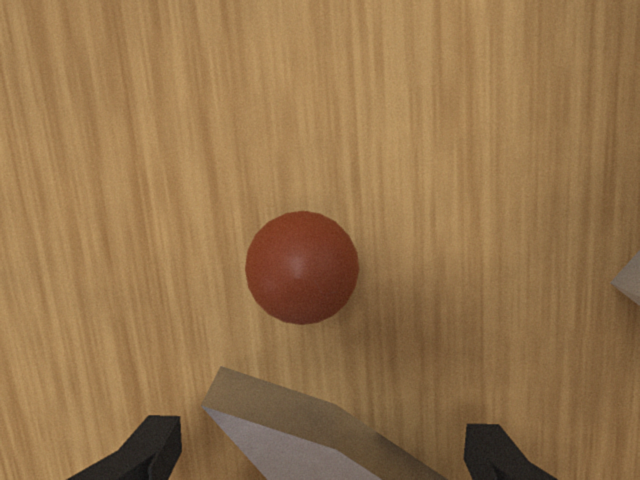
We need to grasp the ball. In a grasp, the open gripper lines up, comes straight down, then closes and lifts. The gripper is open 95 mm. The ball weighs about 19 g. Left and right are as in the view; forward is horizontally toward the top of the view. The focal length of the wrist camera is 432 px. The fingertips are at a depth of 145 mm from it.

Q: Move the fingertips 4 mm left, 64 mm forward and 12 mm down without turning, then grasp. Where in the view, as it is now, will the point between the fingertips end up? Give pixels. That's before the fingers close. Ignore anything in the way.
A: (311, 242)

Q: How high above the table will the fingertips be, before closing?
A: 24 mm

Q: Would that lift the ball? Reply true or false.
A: true
